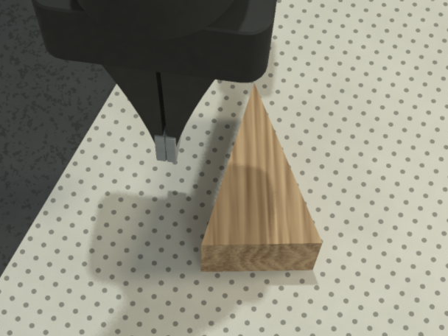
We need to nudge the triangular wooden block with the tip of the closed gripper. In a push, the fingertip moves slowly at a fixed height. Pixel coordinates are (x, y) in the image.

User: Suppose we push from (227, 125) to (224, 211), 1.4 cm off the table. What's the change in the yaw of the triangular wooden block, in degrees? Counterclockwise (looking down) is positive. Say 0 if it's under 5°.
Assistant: 0
